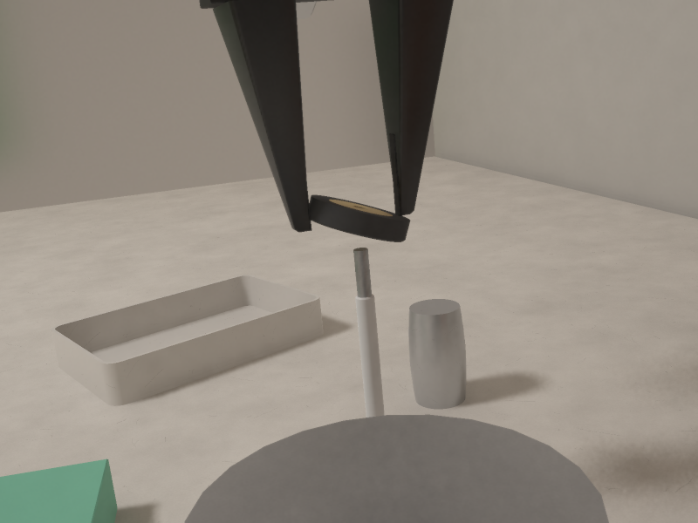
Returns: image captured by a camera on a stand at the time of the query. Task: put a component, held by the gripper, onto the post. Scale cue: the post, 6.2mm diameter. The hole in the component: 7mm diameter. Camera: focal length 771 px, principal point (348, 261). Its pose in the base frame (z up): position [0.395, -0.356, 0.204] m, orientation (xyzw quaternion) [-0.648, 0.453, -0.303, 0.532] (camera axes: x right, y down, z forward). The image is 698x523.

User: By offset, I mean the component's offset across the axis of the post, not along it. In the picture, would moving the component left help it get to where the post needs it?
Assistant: No

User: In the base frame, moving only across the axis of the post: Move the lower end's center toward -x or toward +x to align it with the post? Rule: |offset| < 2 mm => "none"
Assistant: -x

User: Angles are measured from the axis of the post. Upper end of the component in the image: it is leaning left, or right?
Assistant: right

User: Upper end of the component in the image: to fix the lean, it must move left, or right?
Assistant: left

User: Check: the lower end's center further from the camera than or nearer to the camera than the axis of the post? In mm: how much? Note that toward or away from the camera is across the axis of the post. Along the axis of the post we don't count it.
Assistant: further, 4 mm

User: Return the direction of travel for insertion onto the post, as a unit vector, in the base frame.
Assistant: [0.00, 0.00, -1.00]

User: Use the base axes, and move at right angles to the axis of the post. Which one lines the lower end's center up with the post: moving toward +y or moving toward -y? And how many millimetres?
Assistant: -y, 3 mm

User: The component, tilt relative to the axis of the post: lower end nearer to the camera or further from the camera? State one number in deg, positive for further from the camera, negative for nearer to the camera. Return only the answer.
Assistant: -5.5

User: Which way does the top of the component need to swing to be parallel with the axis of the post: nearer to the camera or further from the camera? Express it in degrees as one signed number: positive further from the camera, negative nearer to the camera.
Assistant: -5.5

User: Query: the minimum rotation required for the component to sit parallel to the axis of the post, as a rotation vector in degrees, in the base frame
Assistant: [-15, -13, 0]

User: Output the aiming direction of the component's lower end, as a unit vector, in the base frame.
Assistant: [-0.22, 0.26, -0.94]
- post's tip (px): (360, 249)
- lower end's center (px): (355, 228)
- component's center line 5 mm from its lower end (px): (358, 217)
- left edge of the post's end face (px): (353, 250)
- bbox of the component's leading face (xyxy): [306, 215, 404, 242]
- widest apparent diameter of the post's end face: 15 px
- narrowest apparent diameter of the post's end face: 3 px
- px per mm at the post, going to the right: 2.4
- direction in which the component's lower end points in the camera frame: [-0.24, 0.96, 0.15]
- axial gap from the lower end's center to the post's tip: 8 mm
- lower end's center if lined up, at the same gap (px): (358, 230)
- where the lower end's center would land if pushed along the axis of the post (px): (357, 247)
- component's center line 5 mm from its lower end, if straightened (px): (354, 217)
